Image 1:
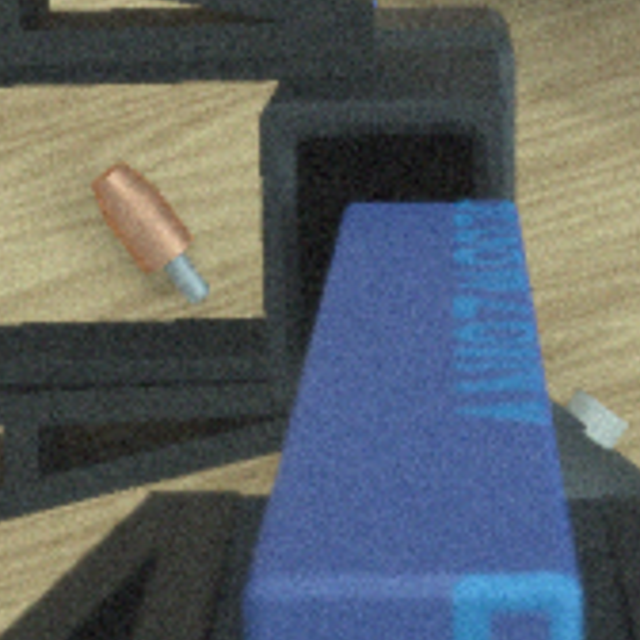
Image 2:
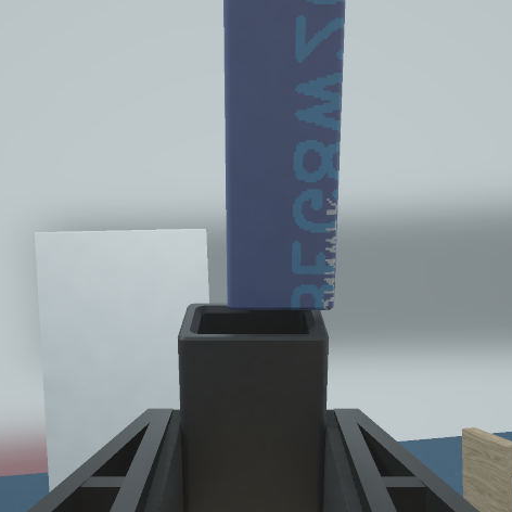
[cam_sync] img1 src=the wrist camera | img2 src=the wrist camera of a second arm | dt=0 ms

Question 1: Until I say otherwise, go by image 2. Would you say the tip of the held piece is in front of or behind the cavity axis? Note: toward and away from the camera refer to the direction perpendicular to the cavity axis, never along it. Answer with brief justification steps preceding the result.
Tip at (279, 300), cavity at (253, 318)
Gap along the axis ≈ 2.0 mm
Pushed straight in, it lands at (279, 312)
Its miss has a component of 6.4 px away from the viewer
Scale that way ≈ 1.85 px/mm
Offset = 6.4 / 1.85 = 3.5 mm
So: Behind
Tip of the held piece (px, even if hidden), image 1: (432, 311)
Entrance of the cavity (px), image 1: (386, 250)
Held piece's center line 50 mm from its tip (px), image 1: (425, 504)
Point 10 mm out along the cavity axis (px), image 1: (382, 276)
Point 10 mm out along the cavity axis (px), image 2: (253, 255)
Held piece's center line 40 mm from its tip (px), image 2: (282, 28)
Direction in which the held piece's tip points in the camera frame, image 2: [0.00, 0.95, 0.31]
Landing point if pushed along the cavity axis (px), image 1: (433, 306)
